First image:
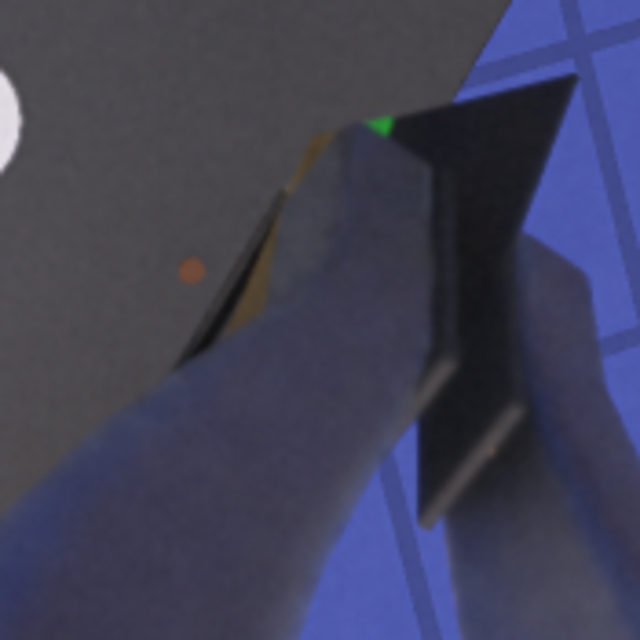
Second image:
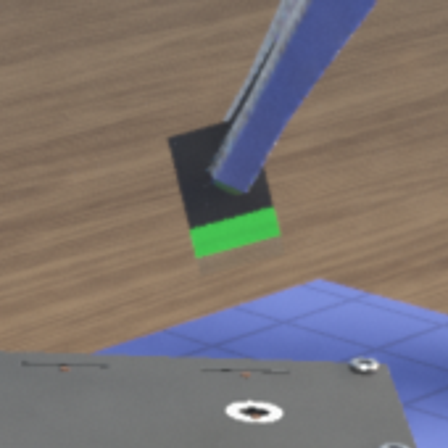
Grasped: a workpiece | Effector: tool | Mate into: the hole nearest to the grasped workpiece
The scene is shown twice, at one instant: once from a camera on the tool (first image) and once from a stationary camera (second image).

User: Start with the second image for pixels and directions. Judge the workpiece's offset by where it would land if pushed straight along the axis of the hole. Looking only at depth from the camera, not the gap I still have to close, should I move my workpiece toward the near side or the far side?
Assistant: Toward the far side.

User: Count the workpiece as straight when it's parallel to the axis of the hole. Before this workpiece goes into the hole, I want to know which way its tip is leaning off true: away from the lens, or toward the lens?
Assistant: Toward the lens

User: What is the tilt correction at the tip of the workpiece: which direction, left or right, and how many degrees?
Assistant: Left, 18°

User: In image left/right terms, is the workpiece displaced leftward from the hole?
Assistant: Yes
